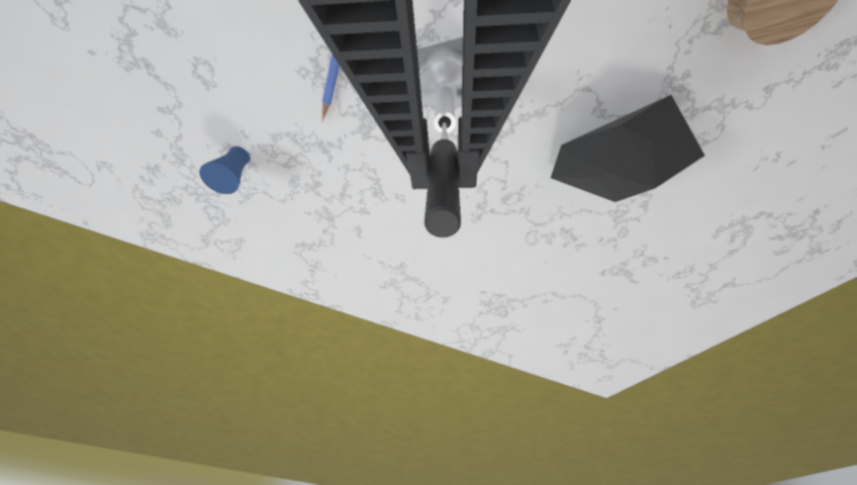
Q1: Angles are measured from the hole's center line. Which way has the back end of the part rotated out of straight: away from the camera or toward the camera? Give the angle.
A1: Toward the camera, 7°
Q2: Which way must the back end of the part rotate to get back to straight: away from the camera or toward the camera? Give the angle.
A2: Away from the camera, 7°
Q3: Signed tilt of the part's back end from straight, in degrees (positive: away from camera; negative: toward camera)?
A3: -7°
